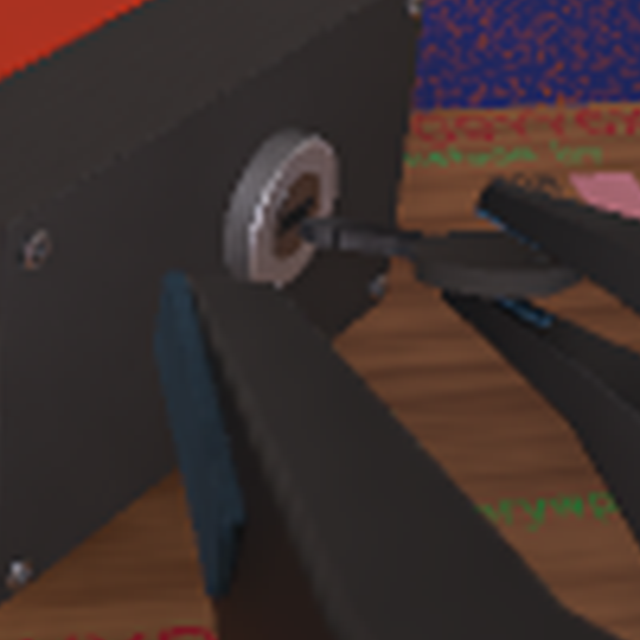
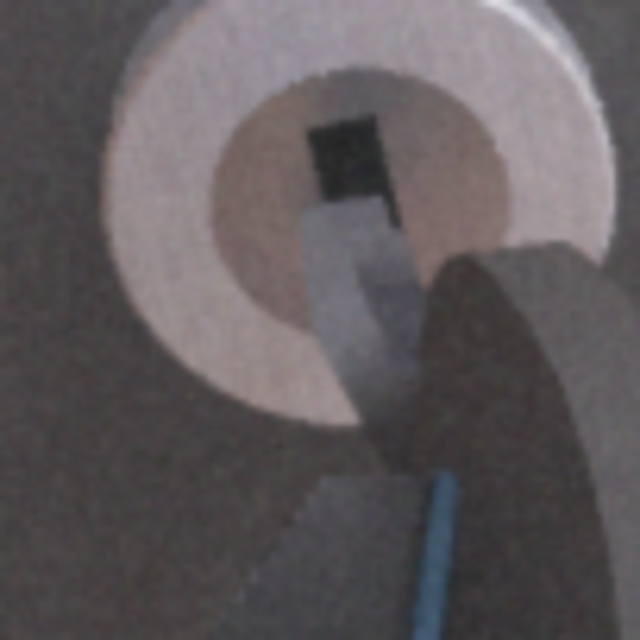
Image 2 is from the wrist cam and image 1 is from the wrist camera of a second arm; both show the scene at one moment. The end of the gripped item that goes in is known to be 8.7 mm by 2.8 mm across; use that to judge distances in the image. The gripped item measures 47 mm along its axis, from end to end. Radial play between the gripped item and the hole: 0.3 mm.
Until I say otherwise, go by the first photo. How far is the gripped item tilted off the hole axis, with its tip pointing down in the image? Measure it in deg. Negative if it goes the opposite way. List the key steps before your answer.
Tip at (303, 227)
30 mm back along its center line: (471, 257)
If it were straight, that would be at (469, 296)
The difference has a component of 36.4 px up in the image
At about 6.74 px/mm, that's 36.4 / 6.74 = 5.4 mm
Its rear end leans asin(5.4 / 30) = 10° that way, so its tip points down in the image
Final answer: 10
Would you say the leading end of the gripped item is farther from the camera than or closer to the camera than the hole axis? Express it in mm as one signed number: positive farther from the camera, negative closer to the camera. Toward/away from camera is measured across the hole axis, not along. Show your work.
The first photo: tip at (303, 227), hole at (296, 215)
The second photo: tip at (329, 234), hole at (362, 208)
Let g be the gap along the axis, d the offset away from the first photo's camera, and s the offset downward in the first photo
s ≈ 1.3 mm
In the first photo it looks 1.8 mm out along the axis: 0.91 g + 0.42 d = 1.8
In the second photo it looks 1.1 mm out along the axis: 0.43 g + 0.82 d - 0.38 s = 1.1
Solving: g = 1.4 mm, d = 1.2 mm
Final answer: 1.2
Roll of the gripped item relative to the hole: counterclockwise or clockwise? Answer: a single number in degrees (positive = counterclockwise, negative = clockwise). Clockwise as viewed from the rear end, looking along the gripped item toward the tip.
-13
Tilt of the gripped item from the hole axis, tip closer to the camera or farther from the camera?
farther
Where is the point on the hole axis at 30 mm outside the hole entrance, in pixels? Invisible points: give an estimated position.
(462, 284)
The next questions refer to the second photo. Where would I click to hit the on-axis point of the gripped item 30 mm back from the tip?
(519, 540)
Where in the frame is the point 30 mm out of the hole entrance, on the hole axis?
(390, 554)
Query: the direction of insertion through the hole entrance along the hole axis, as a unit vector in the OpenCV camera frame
[-0.12, -0.47, 0.87]
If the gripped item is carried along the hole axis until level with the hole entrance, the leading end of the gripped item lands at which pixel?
(328, 222)
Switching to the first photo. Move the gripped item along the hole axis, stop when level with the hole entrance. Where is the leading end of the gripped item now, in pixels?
(296, 224)
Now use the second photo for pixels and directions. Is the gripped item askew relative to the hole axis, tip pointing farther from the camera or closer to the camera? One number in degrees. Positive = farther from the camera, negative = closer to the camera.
2
